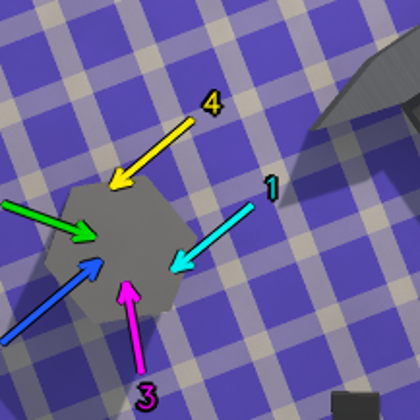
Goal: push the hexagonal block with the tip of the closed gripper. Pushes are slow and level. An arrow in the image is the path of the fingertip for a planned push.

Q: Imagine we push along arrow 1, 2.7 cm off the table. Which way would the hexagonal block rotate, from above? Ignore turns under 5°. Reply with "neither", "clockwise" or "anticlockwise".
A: clockwise
